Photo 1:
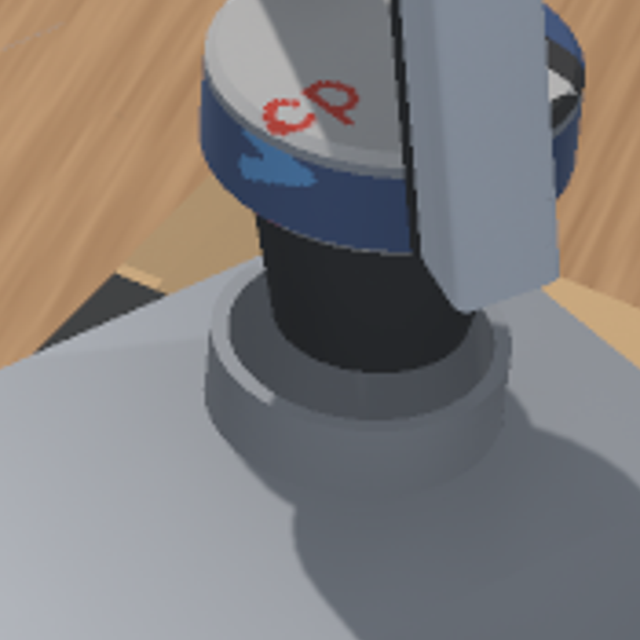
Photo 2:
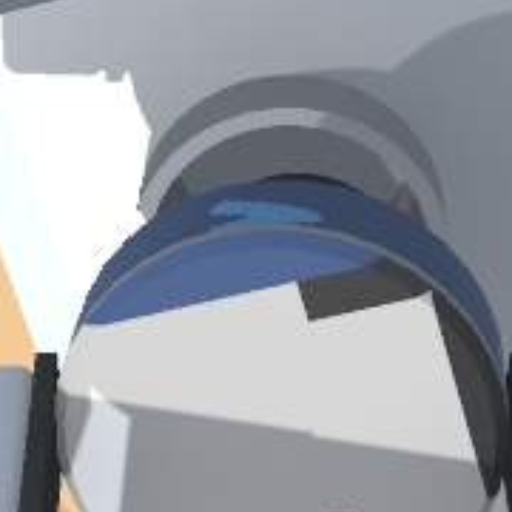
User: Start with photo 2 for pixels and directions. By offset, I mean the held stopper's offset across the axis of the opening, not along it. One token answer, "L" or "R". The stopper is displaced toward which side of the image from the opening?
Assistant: R

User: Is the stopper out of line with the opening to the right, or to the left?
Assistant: right

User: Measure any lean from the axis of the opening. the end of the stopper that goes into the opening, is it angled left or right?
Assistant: right
